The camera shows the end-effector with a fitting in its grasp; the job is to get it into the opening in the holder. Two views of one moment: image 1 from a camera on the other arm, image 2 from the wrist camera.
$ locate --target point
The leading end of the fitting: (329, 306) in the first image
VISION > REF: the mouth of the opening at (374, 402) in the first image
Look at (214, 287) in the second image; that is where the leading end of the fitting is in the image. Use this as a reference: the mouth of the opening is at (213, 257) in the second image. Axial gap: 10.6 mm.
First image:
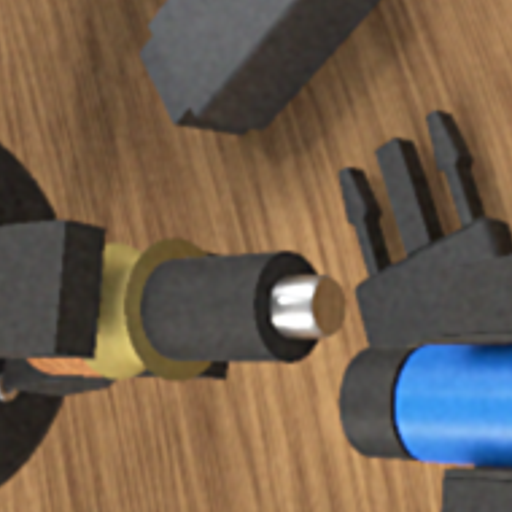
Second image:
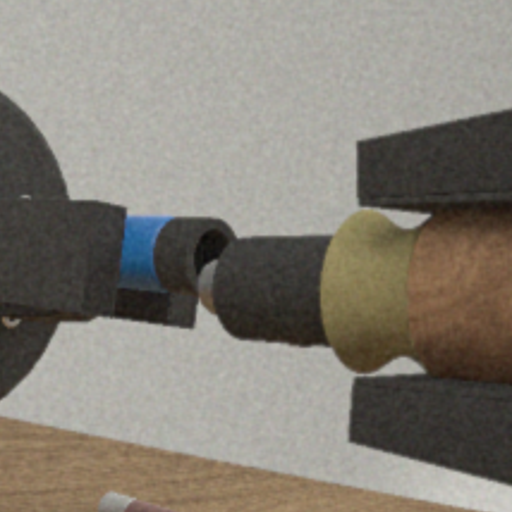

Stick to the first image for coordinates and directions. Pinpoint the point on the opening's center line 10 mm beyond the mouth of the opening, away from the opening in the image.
(304, 400)
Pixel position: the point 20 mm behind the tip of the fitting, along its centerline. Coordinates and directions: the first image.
(204, 309)
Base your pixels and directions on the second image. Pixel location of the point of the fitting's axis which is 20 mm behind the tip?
(335, 291)
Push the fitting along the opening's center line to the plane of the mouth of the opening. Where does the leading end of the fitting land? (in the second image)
(158, 281)
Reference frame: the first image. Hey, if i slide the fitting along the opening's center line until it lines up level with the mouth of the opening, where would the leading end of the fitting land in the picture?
(402, 302)
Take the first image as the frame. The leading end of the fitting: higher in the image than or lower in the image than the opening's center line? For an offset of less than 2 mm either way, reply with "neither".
higher
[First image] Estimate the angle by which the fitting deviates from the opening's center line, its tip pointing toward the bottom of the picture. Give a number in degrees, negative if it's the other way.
1
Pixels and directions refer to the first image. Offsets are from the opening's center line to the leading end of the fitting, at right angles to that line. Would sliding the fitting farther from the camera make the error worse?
Yes
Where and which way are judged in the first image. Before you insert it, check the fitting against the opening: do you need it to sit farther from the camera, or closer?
Closer
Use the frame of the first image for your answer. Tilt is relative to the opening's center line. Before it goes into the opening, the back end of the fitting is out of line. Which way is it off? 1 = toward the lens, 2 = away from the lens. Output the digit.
1
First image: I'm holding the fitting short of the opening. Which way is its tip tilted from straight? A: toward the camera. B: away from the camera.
B
